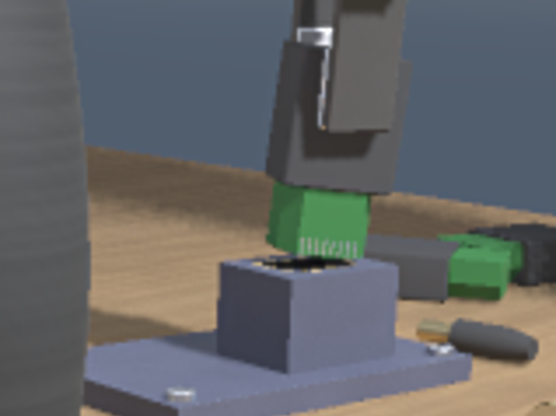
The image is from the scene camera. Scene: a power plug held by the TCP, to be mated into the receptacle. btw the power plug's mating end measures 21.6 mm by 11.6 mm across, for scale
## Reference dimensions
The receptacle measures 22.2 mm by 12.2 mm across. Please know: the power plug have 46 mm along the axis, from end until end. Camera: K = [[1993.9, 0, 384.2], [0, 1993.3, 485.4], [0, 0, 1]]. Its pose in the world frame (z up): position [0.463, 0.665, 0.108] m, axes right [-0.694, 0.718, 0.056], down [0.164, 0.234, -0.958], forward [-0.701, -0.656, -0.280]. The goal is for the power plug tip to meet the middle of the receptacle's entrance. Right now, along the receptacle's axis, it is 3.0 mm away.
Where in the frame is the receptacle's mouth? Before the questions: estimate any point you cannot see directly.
(309,263)
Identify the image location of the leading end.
(317,252)
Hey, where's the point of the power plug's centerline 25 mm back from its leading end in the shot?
(334,143)
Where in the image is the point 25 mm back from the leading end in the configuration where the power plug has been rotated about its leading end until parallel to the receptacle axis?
(322,141)
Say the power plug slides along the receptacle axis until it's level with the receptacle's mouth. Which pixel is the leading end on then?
(317,265)
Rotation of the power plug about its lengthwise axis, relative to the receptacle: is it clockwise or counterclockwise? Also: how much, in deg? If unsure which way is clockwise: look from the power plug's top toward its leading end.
Clockwise, 23°
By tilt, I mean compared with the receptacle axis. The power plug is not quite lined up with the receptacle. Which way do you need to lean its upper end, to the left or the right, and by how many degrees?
To the left, 6°
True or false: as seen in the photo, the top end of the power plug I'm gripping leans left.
False
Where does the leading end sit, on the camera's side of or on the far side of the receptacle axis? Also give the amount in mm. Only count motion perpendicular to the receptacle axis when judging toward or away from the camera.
Hard to tell from this view: probably between 13 mm to the camera's side and 6 mm to the far side. A closer look or another angle would help.
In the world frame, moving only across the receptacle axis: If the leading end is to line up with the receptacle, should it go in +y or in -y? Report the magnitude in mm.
-y, 2 mm
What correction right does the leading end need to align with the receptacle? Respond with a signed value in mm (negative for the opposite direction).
-2
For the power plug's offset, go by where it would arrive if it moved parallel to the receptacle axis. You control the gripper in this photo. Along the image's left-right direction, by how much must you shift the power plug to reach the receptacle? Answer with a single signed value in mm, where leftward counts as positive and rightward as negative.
+2 mm
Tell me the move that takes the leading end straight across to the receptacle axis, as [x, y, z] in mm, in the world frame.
[0.5, -1.9, 0.0]
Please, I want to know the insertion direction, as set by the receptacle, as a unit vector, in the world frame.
[0.00, 0.00, -1.00]
